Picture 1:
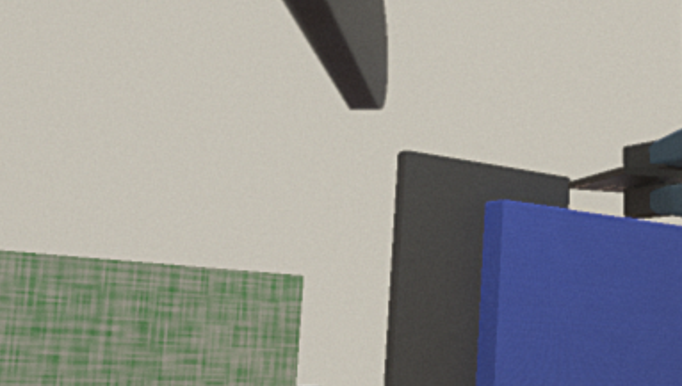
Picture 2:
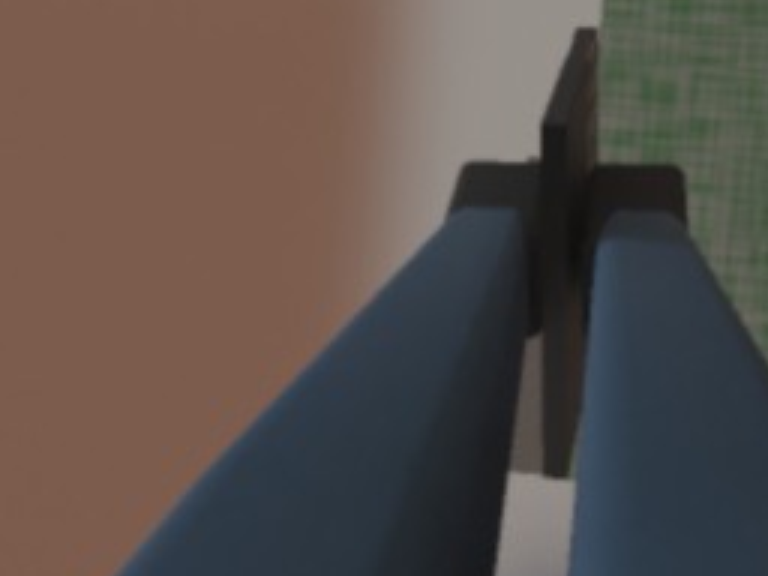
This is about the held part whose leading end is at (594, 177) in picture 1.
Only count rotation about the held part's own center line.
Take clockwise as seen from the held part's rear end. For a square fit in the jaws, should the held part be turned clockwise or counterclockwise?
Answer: counterclockwise
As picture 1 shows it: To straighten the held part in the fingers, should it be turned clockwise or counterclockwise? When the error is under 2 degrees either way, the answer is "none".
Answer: clockwise
